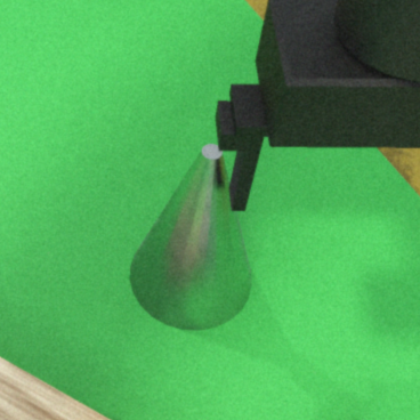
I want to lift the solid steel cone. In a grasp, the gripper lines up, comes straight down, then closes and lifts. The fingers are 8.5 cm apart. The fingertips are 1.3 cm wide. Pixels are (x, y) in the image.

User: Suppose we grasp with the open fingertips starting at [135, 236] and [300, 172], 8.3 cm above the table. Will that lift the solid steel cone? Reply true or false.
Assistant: false
